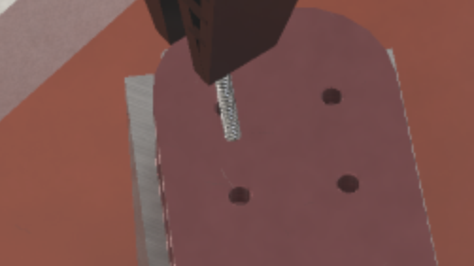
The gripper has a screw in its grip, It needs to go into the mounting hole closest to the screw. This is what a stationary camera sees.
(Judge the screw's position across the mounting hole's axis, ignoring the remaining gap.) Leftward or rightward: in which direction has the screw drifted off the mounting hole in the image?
Leftward
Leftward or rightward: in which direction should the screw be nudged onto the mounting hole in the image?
Rightward
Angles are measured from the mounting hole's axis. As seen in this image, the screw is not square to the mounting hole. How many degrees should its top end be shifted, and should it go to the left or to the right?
6 degrees, to the right
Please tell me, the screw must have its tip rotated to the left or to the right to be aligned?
To the left.
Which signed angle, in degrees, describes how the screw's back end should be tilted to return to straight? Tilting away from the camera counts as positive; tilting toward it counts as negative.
-9°
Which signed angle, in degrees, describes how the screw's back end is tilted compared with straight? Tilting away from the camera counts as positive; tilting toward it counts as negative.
+9°
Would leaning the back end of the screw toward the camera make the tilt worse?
No
